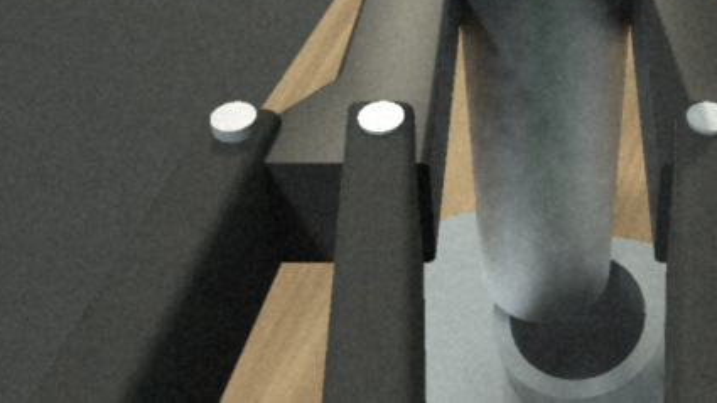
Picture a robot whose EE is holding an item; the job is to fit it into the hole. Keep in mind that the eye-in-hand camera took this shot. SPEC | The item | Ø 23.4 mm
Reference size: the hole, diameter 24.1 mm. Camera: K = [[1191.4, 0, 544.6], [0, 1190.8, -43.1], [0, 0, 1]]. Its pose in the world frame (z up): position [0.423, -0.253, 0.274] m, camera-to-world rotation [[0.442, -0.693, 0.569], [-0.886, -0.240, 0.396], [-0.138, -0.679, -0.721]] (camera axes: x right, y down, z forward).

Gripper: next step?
Tilt the item's tail end 7.6° left and 2.5° away from the camera, pivoting on its lower end. Move the item 3 mm right and 10 mm towards the camera. Then slide it straight in.

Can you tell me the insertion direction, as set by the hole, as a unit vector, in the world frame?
[0.00, 0.00, -1.00]

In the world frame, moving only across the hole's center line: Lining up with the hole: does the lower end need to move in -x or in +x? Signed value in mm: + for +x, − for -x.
-6

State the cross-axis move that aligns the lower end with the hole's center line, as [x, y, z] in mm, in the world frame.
[-6.0, -9.1, 0.0]

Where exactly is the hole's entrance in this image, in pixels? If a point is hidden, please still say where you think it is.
(577, 313)

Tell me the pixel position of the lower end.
(545, 262)

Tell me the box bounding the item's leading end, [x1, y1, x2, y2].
[480, 206, 609, 323]

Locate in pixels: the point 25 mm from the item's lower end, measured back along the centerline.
(545, 188)

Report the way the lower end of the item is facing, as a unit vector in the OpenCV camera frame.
[0.00, 0.68, 0.74]

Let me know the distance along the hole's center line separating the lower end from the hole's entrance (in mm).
2

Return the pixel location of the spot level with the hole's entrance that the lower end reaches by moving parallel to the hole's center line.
(546, 267)

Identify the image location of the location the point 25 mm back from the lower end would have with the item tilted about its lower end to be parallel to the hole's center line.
(524, 187)
